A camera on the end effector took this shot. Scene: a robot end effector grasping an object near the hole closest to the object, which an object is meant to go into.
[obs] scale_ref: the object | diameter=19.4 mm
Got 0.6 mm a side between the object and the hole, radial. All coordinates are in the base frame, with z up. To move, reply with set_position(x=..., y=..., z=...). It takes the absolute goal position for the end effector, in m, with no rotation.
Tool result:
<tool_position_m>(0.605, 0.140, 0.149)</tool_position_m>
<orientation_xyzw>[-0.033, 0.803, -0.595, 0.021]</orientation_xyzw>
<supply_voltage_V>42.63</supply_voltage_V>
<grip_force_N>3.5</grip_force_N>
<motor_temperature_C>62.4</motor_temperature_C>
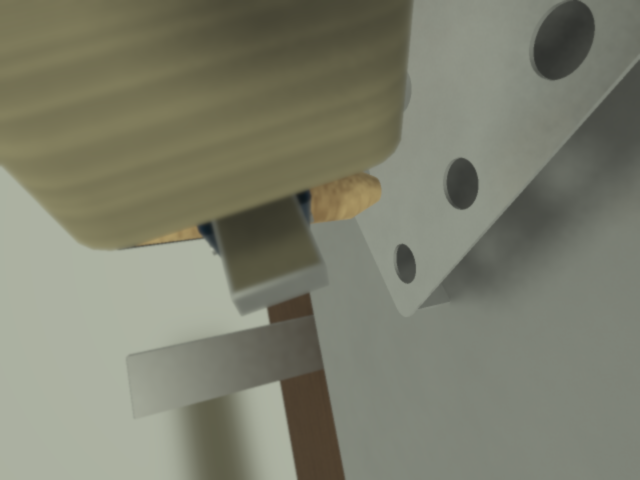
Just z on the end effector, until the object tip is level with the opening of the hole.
set_position(x=0.605, y=0.140, z=0.114)
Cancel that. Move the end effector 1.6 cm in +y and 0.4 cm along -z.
set_position(x=0.605, y=0.156, z=0.145)
